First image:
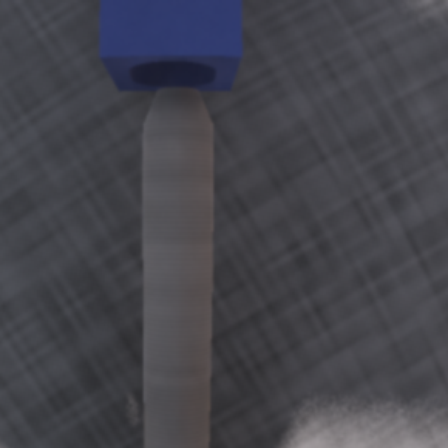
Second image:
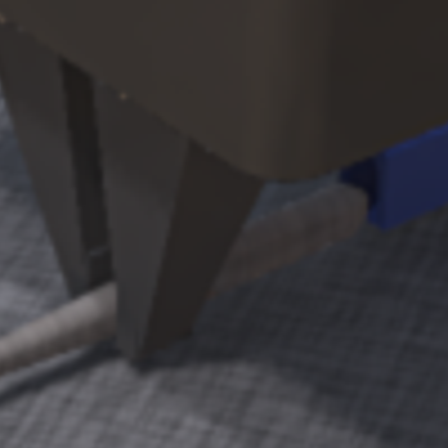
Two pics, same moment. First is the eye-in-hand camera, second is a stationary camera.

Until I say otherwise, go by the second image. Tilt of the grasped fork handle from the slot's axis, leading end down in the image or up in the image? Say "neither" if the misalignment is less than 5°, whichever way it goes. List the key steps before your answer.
Leading end at [359, 203]
50 mm back along its center line: [149, 293]
If it were straight, that would be at [149, 293]
The difference has a component of 0.0 px down in the image
At about 5.64 px/mm, that's 0.0 / 5.64 = 0.0 mm
Its tail end leans asin(0.0 / 50) = 0° that way
Final answer: neither
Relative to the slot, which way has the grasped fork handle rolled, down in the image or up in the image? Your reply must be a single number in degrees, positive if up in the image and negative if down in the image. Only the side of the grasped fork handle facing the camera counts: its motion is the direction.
-3
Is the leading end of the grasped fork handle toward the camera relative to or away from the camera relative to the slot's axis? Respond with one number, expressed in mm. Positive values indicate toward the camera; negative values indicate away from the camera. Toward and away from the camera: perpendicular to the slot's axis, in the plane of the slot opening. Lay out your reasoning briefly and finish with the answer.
The second image: leading end at [359, 203], slot at [362, 179]
The first image: leading end at [177, 93], slot at [172, 75]
Let g be the gap along the axis, d the offset away from the second image's camera, and s the offset downward in the second image
s ≈ 3.9 mm
In the second image it looks 2.4 mm out along the axis: 0.8 g + 0.6 d = 2.4
In the first image it looks 0.6 mm across the axis (right is positive): -0.75 d + 0.66 s = 0.6
Solving: g = 1.0 mm, d = 2.6 mm
Final answer: -2.6
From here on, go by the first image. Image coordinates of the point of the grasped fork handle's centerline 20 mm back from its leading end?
[177, 272]
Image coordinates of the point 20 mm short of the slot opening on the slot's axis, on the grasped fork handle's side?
[172, 266]
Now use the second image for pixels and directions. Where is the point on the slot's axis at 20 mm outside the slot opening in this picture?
[281, 214]
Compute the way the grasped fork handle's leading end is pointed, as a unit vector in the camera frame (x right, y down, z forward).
[0.79, -0.33, 0.52]
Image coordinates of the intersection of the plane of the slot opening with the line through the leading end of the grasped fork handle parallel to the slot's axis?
[363, 202]
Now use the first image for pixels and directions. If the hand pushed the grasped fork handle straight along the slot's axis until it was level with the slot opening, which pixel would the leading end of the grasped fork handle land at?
[177, 84]
